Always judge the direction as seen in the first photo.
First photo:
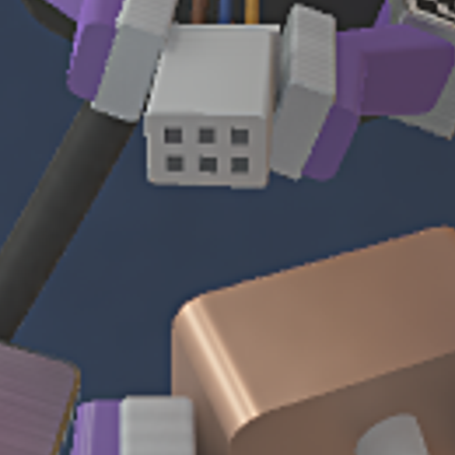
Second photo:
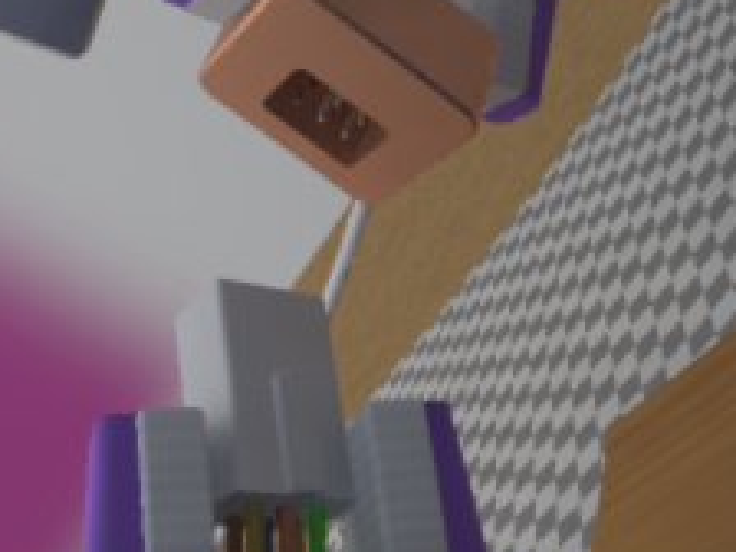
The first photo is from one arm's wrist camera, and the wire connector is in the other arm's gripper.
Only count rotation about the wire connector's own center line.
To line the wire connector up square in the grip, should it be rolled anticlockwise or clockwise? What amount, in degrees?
Clockwise, 20 degrees
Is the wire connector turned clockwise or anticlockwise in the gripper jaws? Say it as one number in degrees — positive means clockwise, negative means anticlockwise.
-20
